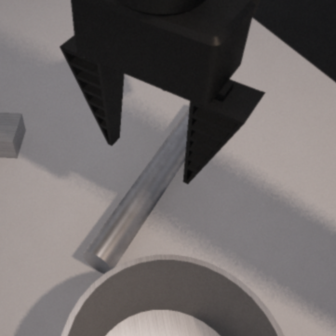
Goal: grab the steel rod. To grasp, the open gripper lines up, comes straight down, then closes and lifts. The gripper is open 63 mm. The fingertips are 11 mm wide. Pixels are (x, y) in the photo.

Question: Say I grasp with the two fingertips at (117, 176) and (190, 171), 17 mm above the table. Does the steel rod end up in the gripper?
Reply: No.
